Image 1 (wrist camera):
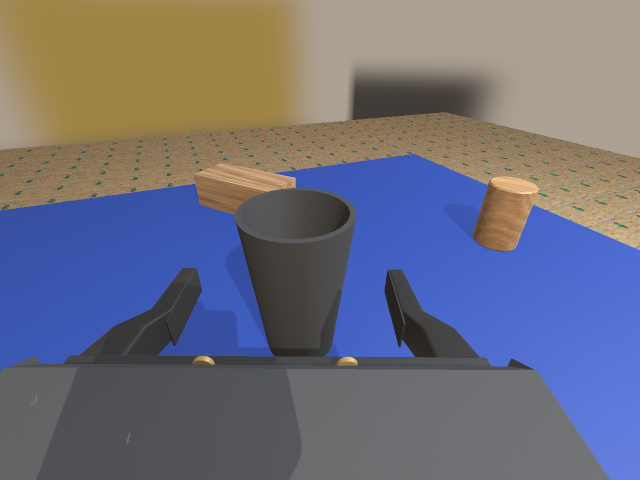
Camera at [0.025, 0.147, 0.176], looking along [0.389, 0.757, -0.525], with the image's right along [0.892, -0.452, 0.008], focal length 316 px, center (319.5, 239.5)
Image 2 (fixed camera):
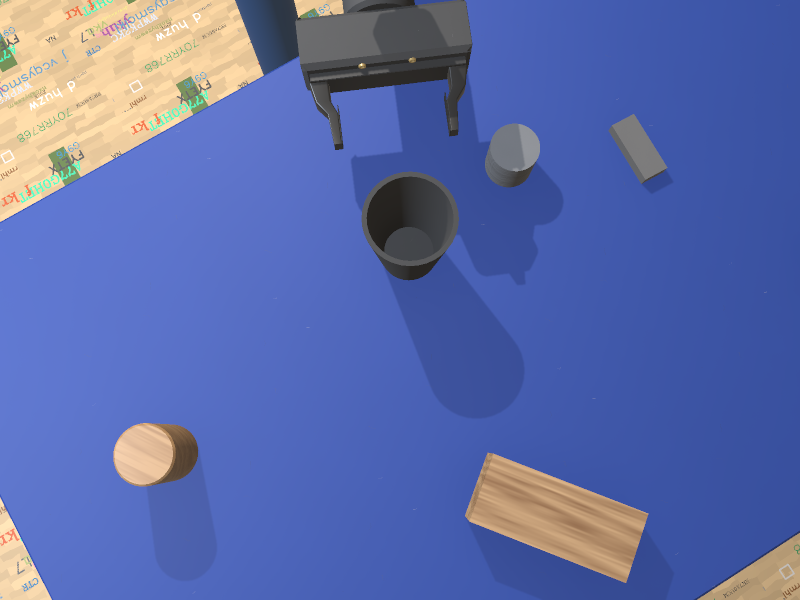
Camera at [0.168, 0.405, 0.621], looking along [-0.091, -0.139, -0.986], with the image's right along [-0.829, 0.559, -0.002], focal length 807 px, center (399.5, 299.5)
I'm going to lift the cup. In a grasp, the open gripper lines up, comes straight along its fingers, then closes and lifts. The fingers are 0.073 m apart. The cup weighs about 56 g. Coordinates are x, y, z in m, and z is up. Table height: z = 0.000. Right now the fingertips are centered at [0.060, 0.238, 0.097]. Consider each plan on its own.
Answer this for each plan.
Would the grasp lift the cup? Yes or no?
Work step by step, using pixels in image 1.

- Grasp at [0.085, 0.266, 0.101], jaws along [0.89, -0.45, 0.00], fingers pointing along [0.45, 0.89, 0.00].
Open fingertips: [243, 226] and [394, 227]
Their height above the table: 0.101 m
Way in: a finger hits the cup at [243, 229].
Answer: No

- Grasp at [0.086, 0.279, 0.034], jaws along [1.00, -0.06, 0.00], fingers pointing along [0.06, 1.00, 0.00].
Open fingertips: [251, 328] and [359, 295]
Their height above the table: 0.034 m
Way in: clear.
The fingers overlap it by 0.016 m from their tips.
Width at the pads: 0.047 m
Once gripped, the pads press on it about 20° from head-on.
Weight: about 56 g
Center of mass: [298, 284]
The pads can hold that.
Answer: Yes
